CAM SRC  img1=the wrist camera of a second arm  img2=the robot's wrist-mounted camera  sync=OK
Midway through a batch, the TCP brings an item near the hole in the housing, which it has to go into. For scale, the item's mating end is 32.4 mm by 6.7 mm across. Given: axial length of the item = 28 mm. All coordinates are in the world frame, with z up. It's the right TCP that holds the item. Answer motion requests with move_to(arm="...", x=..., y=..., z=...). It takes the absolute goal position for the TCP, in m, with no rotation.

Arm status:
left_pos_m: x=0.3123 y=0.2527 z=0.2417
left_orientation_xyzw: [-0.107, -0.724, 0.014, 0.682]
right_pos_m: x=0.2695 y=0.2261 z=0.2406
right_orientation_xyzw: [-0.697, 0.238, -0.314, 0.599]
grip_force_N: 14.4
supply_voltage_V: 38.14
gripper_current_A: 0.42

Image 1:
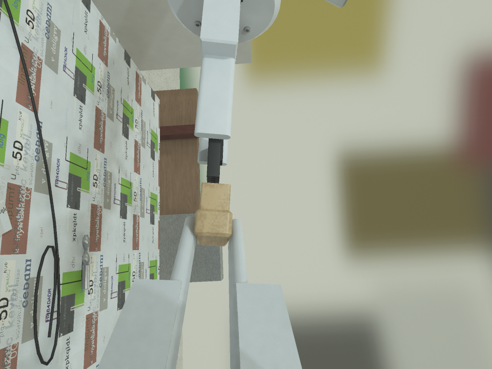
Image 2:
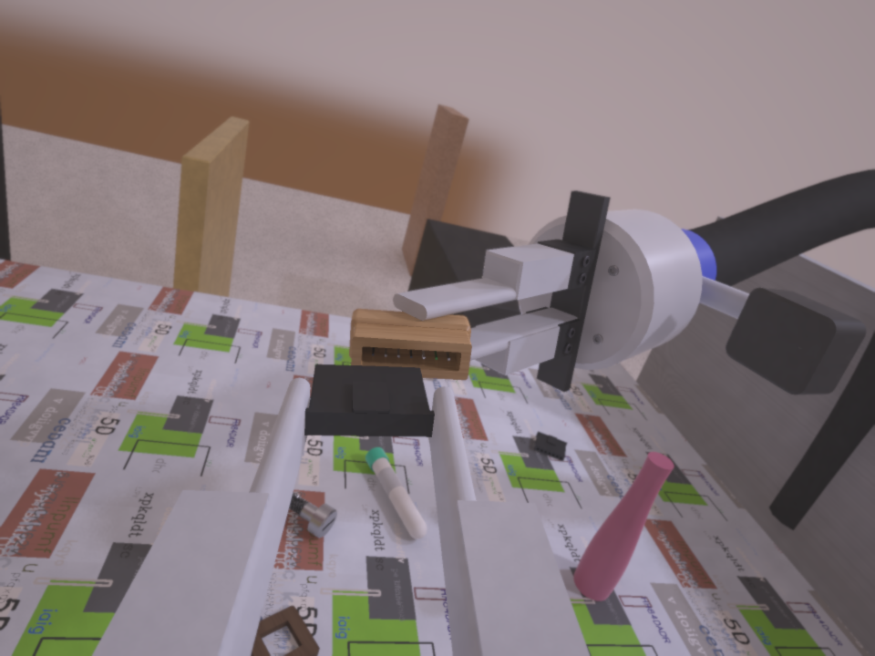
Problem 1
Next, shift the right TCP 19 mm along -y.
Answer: move_to(arm="right", x=0.2695, y=0.2071, z=0.2406)
